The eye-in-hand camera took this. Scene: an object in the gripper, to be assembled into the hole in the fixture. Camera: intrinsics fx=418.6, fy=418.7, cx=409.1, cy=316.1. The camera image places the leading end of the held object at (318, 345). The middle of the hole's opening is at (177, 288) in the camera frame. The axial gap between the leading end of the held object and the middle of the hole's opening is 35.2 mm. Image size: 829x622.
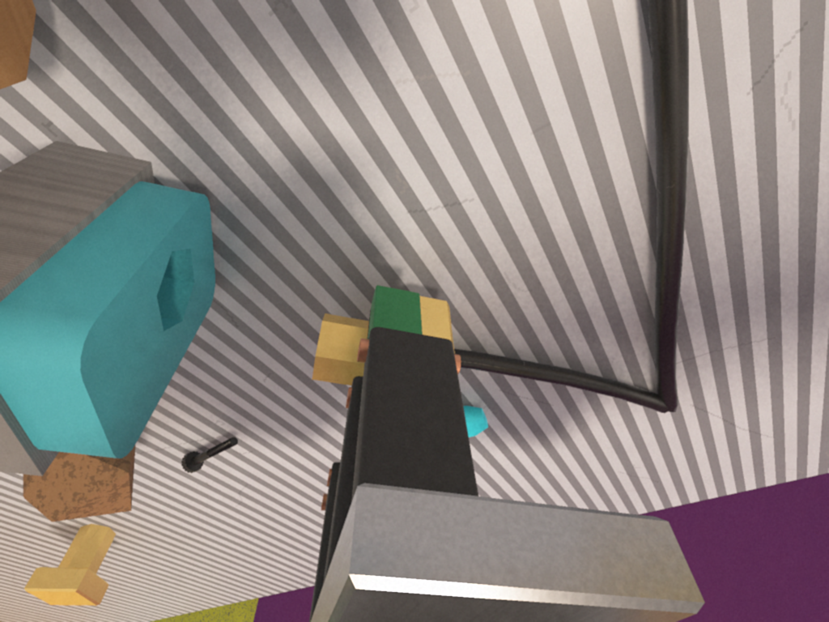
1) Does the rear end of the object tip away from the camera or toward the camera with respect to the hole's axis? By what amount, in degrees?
0°
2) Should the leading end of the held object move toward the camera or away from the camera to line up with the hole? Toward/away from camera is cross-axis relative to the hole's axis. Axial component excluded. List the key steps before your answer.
Tip at (318, 345), hole at (177, 288)
Gap along the axis ≈ 35.2 mm
Pushed straight in, it lands at (190, 324)
Its miss has a component of 19.9 px away from the camera
Scale that way ≈ 1.4 px/mm
Offset = 19.9 / 1.4 = 14.2 mm
Final answer: Toward
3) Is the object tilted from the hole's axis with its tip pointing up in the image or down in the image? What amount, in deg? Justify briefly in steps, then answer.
Tip at (318, 345)
10 mm back along its center line: (352, 351)
If it were straight, that would be at (352, 351)
The difference has a component of 0.0 px up in the image
At about 3.42 px/mm, that's 0.0 / 3.42 = 0.0 mm
Its rear end leans asin(0.0 / 10) = 0° that way
Final answer: 0°
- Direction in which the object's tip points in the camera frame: [-0.97, -0.18, -0.16]
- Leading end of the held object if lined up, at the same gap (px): (322, 314)
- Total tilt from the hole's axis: 0°
